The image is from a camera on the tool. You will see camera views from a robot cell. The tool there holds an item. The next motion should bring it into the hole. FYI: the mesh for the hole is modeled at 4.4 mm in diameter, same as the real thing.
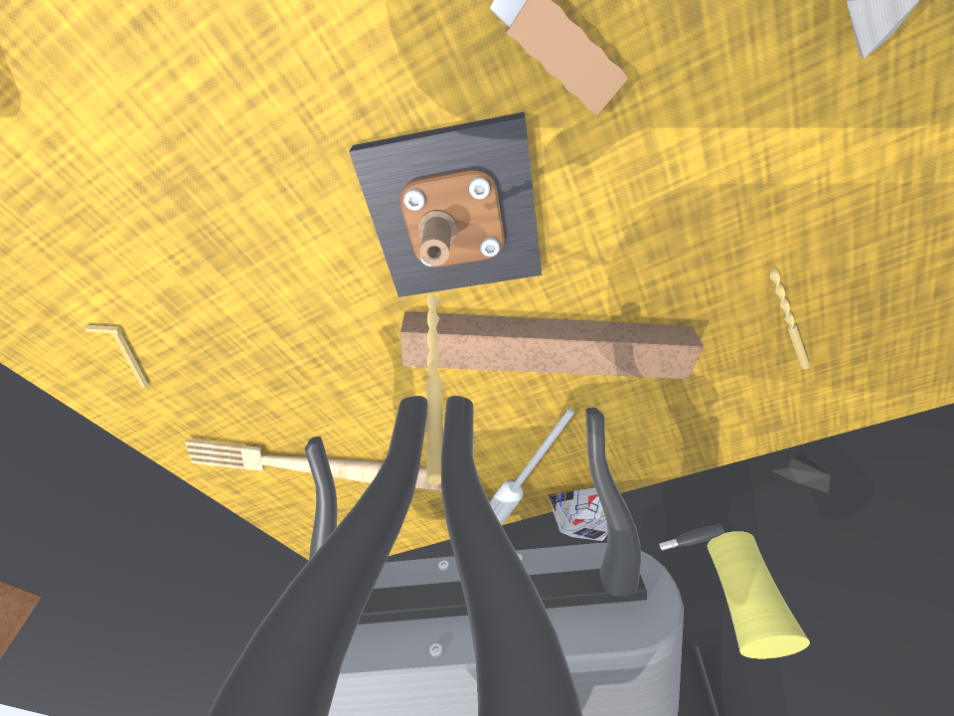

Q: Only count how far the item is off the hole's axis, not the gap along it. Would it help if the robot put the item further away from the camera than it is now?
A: No

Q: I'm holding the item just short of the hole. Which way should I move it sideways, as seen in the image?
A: Left.

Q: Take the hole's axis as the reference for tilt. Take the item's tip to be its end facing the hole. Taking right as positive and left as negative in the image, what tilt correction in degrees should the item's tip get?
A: 4°
